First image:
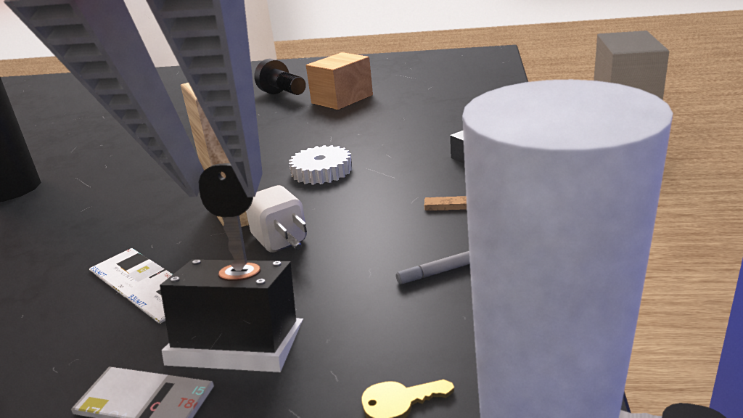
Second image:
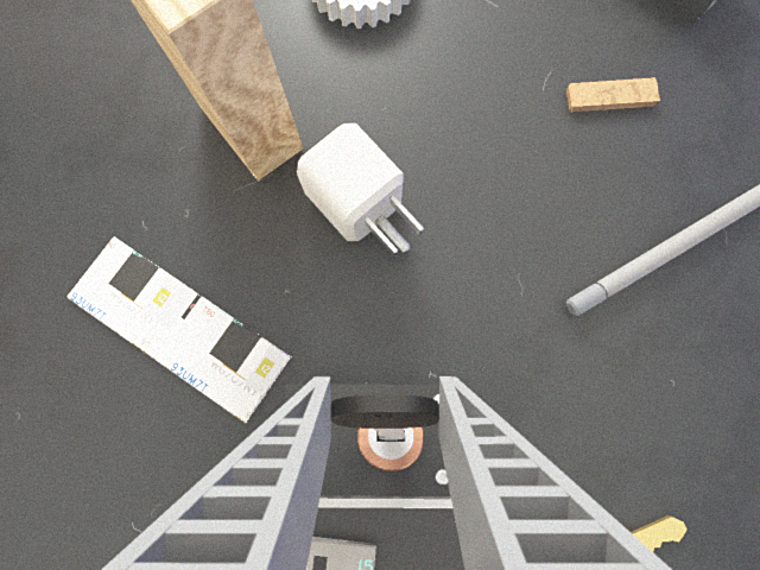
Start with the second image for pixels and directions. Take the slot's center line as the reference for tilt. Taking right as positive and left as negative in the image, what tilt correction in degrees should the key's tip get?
-3°
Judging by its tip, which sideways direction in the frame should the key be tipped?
Left
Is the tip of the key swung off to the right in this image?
Yes.
